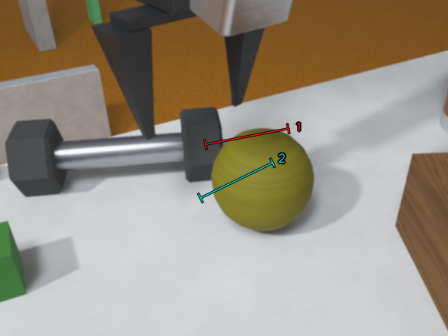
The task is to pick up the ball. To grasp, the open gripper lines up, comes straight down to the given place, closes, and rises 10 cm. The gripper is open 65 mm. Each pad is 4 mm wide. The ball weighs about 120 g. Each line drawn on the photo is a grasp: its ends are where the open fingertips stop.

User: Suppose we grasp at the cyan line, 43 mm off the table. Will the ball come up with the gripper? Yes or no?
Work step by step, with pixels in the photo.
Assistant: Open fingertips: (200, 198) and (272, 162)
Way in: a finger hits the ball at (276, 130).
Answer: No
